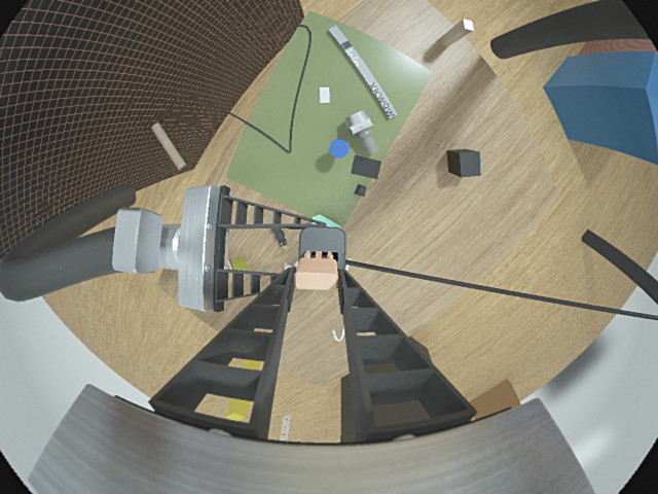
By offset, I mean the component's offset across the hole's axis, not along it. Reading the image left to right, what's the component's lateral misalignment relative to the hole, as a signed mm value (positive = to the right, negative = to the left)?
-3.8 mm
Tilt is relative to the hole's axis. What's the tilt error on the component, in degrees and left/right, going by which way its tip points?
2° right
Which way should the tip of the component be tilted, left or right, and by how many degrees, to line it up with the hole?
Left, 2 degrees
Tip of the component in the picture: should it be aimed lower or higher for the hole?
lower
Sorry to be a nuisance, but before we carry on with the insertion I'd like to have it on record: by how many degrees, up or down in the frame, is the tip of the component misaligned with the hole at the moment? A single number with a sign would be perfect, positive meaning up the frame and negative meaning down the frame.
+20°
